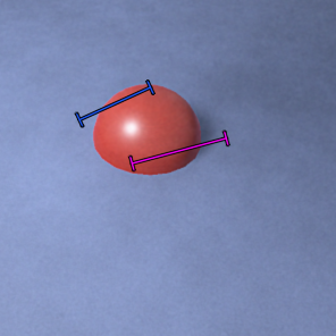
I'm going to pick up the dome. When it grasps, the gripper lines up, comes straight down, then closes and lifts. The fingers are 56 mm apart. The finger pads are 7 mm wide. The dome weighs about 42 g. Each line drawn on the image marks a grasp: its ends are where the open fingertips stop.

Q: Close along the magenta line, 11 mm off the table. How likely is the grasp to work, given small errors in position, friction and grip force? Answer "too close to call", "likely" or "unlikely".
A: unlikely
